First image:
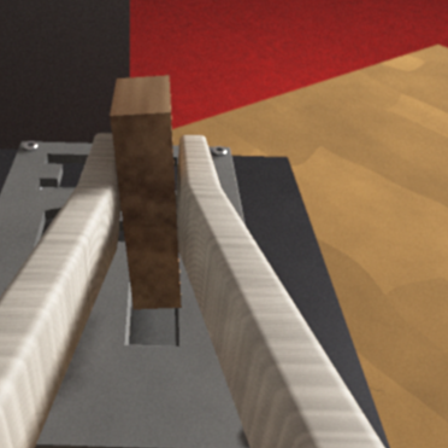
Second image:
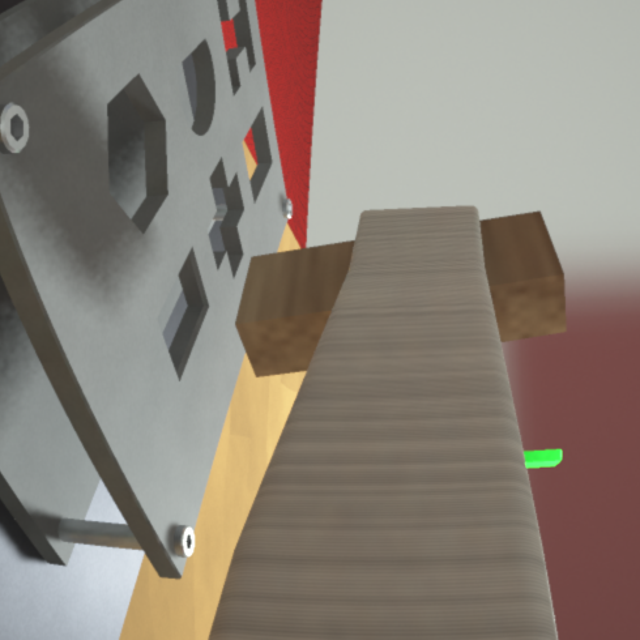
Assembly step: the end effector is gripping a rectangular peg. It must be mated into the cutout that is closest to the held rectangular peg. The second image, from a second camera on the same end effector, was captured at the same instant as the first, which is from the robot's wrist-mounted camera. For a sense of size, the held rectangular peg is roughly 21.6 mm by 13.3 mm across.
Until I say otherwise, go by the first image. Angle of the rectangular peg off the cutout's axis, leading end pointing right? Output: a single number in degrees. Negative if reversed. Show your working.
Leading end at [157, 280]
50 mm back along its center line: [144, 127]
If it were straight, that would be at [162, 134]
The difference has a component of 18.8 px left
At about 4.15 px/mm, that's 18.8 / 4.15 = 4.5 mm
Its rear end leans asin(4.5 / 50) = 5° that way, so its leading end points right
Final answer: 5
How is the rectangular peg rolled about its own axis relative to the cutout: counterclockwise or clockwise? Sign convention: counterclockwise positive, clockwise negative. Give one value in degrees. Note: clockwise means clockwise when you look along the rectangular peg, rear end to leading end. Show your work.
Across its leading end, its midline runs from [134, 281] to [180, 279]
Matched to the cutout, that would run from [134, 281] to [180, 279]
So it's rolled about 0°
Final answer: 0
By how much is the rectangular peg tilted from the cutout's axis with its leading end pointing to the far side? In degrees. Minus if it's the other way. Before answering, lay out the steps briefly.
Leading end at [157, 280]
50 mm back along its center line: [144, 127]
If it were straight, that would be at [162, 134]
The difference has a component of 7.4 px to the far side
At about 2.17 px/mm, that's 7.4 / 2.17 = 3.4 mm
Its rear end leans asin(3.4 / 50) = 4° that way, so its leading end points to the near side
Final answer: -4
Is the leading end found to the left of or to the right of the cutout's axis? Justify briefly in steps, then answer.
Leading end at [157, 280], cutout at [152, 312]
Gap along the axis ≈ 14.2 mm
Pushed straight in, it lands at [156, 312]
Its miss has a component of 3.3 px right
Scale that way ≈ 3.26 px/mm
Offset = 3.3 / 3.26 = 1.0 mm
Final answer: right
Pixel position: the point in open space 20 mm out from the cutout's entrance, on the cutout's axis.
[154, 265]
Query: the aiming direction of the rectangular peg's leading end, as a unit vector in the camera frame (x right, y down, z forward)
[0.07, 0.87, 0.49]
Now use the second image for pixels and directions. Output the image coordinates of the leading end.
[253, 315]
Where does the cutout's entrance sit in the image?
[185, 311]
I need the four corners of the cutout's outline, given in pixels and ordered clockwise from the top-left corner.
[192, 251], [207, 305], [179, 375], [159, 319]
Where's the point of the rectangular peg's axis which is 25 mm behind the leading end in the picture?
[378, 296]
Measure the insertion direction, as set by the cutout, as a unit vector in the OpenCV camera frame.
[-1.00, 0.04, 0.05]
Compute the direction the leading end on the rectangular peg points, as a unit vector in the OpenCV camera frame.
[-0.99, 0.16, 0.04]
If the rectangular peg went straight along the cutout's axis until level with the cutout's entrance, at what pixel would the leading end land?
[186, 316]
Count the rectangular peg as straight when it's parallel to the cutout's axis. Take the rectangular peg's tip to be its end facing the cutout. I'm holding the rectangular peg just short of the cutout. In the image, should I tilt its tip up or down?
Up
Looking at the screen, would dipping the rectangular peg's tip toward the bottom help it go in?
No
